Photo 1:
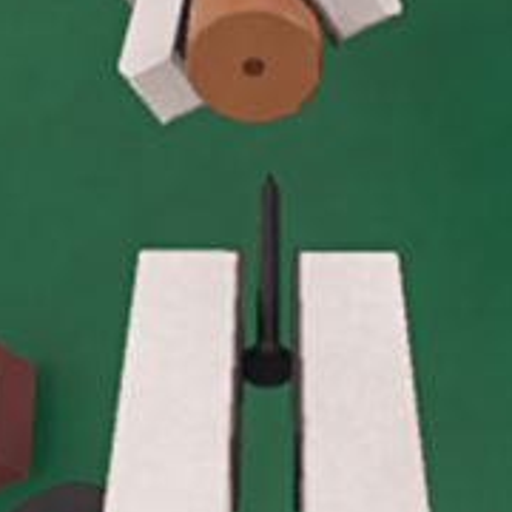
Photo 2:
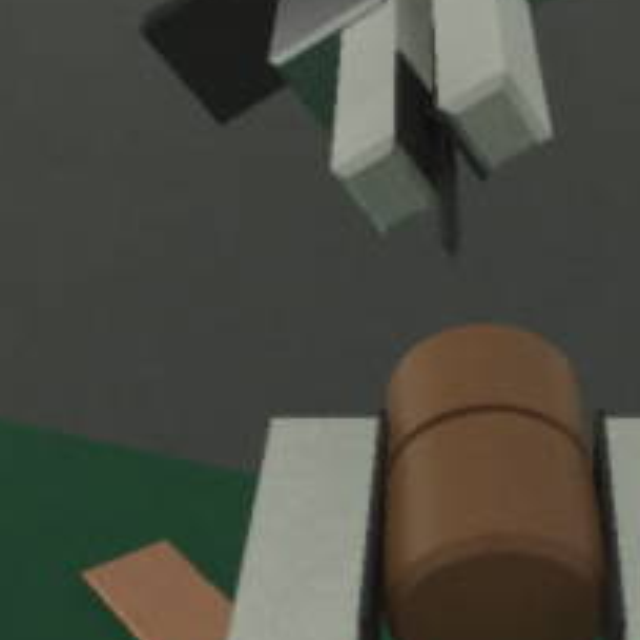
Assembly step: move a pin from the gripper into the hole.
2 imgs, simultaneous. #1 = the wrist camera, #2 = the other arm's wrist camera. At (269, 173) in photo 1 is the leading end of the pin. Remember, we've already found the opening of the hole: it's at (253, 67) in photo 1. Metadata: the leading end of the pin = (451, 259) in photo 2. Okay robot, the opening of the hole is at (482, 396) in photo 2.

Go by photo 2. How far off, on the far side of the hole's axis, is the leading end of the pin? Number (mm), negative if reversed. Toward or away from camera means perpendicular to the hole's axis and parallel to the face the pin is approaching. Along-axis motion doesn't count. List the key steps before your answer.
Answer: Photo 2: leading end at (451, 259), hole at (482, 396)
Photo 1: leading end at (269, 173), hole at (253, 67)
Let g be the gap along the axis, d the offset away from photo 2's camera, and s the offset to the right in photo 2
s ≈ -2.0 mm
In photo 2 it looks 13.5 mm out along the axis: 0.66 g - 0.75 d - 0.01 s = 13.5
In photo 1 it looks 10.8 mm out along the axis: 0.54 g + 0.72 d + 0.43 s = 10.8
Solving: g = 21.0 mm, d = 0.5 mm
Answer: 0.5
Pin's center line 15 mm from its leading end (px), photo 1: (268, 272)
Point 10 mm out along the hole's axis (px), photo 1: (252, 116)
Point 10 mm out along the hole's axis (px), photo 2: (476, 324)
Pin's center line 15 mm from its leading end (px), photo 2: (447, 179)
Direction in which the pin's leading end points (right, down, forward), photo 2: [0.05, 0.60, -0.80]
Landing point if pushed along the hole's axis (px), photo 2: (459, 402)
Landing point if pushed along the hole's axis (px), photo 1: (270, 63)

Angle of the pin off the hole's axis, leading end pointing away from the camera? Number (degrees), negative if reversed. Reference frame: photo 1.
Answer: 0
